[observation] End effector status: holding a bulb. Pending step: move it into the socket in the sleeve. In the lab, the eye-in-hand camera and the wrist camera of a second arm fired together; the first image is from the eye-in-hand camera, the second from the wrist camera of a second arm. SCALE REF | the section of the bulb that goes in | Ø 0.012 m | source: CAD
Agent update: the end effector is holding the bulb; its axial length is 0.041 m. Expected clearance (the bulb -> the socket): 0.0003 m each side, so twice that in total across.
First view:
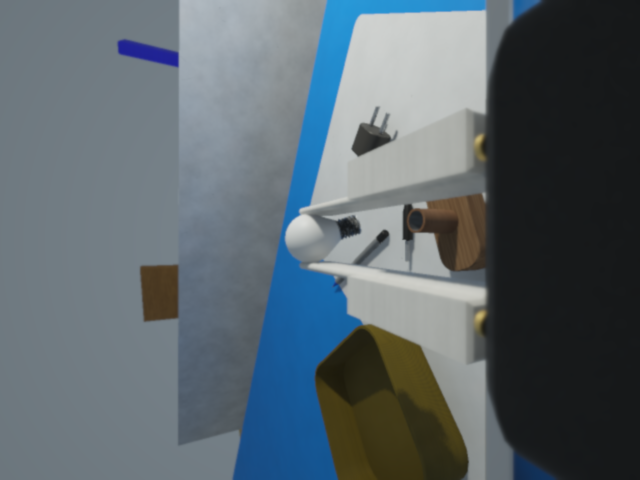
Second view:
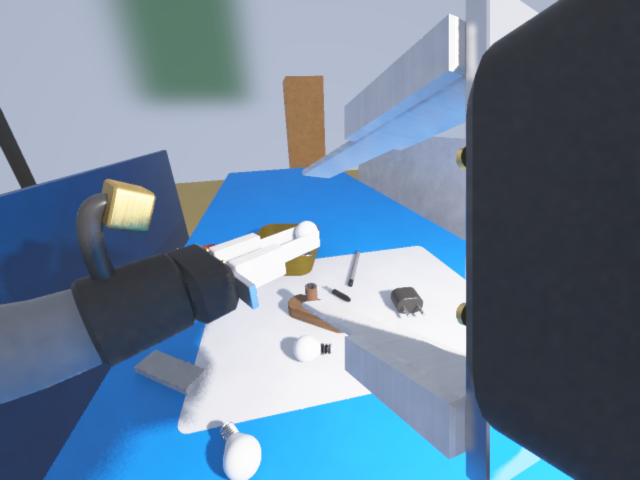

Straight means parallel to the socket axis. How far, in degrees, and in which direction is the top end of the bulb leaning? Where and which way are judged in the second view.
3° to the right

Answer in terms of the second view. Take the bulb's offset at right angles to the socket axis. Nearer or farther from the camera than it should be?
farther

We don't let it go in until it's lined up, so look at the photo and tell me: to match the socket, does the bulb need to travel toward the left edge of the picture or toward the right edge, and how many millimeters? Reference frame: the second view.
Toward the right edge, 2.5 mm

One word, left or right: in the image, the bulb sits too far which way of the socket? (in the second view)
left

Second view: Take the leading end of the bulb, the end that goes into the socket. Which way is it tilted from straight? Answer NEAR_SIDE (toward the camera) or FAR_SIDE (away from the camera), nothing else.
NEAR_SIDE

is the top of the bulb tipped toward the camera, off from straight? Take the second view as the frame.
no
